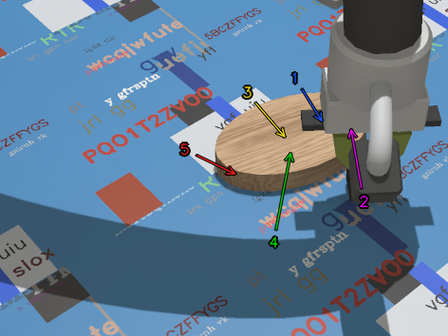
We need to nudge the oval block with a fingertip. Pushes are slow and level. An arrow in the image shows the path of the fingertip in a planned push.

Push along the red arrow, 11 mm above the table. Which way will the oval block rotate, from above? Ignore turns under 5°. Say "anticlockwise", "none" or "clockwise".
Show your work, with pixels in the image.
The push goes from (196, 155) to (234, 173).
In the image, it goes mostly right.
The center of mass is at (292, 140).
The push's line passes below the center of mass.
Pushing right, below the center of mass, turns it counterclockwise.
Answer: anticlockwise
